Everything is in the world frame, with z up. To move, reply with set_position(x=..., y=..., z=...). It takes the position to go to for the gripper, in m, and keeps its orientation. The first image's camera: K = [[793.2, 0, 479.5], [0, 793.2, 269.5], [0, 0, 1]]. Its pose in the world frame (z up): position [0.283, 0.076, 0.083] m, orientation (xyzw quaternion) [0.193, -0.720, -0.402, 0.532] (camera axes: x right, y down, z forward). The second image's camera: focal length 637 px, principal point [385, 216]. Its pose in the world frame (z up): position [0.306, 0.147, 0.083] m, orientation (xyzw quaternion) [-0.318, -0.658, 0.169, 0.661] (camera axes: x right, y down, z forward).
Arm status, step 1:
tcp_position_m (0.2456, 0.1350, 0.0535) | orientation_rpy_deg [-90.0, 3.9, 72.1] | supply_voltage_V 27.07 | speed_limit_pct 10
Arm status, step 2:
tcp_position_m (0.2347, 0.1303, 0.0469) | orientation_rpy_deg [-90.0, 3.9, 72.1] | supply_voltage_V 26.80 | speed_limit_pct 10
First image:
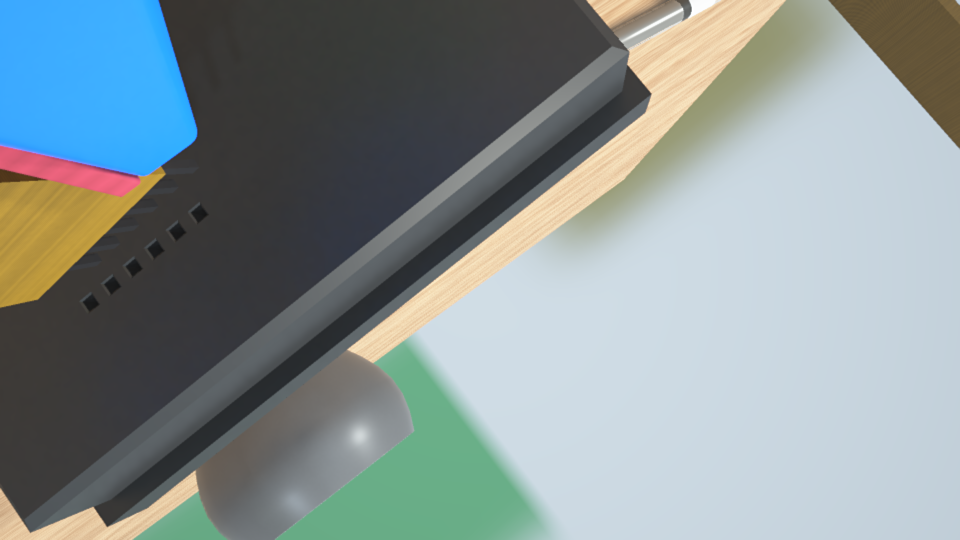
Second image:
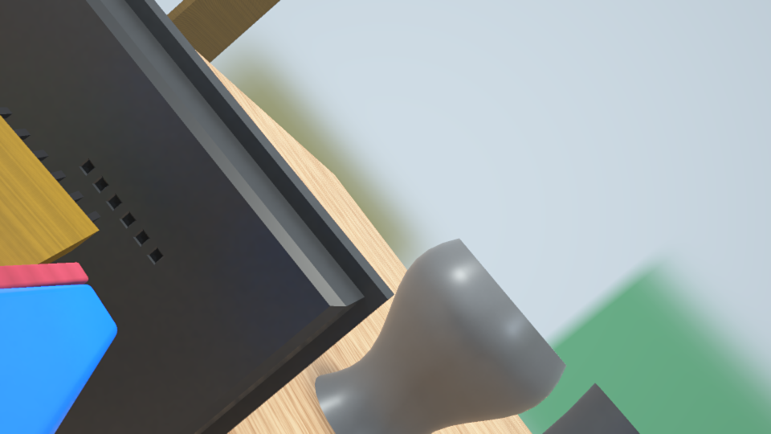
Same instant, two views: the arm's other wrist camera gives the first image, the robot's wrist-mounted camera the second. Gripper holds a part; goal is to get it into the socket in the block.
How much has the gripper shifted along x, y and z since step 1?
(-0.0109, -0.0047, -0.0066)
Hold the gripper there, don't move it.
set_position(x=0.2347, y=0.1303, z=0.0469)
